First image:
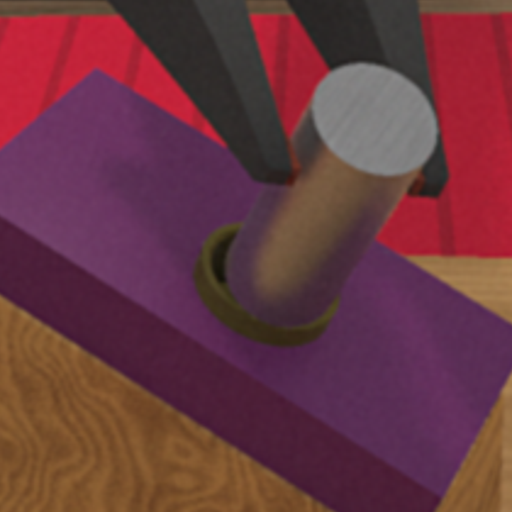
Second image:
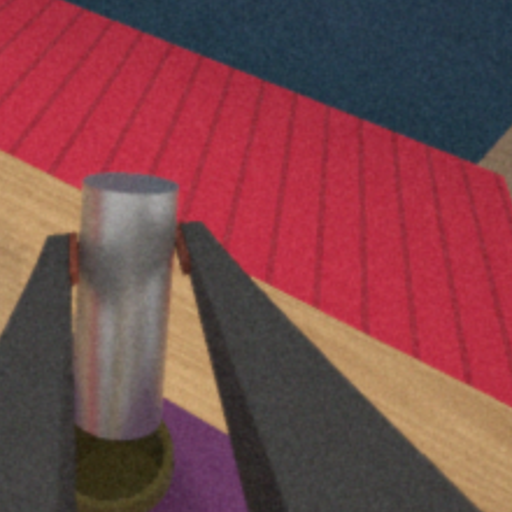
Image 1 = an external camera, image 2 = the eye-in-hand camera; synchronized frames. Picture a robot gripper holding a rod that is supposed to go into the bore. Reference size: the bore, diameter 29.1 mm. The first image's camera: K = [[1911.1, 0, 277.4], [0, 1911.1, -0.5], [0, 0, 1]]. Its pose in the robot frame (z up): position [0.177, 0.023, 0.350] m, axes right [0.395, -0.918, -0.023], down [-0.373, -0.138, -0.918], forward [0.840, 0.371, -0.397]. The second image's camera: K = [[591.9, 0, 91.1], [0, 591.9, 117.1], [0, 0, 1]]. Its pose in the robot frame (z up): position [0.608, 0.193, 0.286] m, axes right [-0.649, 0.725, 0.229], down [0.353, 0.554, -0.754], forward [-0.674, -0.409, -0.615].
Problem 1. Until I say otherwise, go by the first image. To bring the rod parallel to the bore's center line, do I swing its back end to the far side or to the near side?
far side
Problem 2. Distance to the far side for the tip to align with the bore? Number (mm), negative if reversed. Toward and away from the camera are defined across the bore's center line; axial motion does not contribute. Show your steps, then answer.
The first image: tip at (281, 274), bore at (271, 274)
The second image: tip at (115, 410), bore at (111, 447)
Let g be the gap along the axis, d the offset away from the first image's camera, and s the offset to the right in the first image
s ≈ 2.0 mm
In the first image it looks 1.0 mm out along the axis: 0.78 g + 0.62 d = 1.0
In the second image it looks 9.1 mm out along the axis: 0.61 g - 0.63 d + 0.48 s = 9.1
Solving: g = 6.5 mm, d = -6.6 mm
So: 6.6
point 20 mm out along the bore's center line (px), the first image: (302, 212)
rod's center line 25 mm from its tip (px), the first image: (313, 220)
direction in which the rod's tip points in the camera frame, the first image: [-0.28, 0.58, 0.76]
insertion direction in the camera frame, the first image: [-0.36, 0.78, 0.51]
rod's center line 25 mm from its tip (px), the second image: (121, 326)
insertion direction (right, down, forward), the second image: [0.09, 0.92, 0.39]
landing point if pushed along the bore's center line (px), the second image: (117, 426)
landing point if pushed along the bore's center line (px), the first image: (271, 294)
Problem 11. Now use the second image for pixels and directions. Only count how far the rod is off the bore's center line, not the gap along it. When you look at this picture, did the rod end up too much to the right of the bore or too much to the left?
right
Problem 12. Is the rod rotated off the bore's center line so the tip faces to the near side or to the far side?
near side
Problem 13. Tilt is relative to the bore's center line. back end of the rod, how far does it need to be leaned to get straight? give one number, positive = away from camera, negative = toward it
-16°
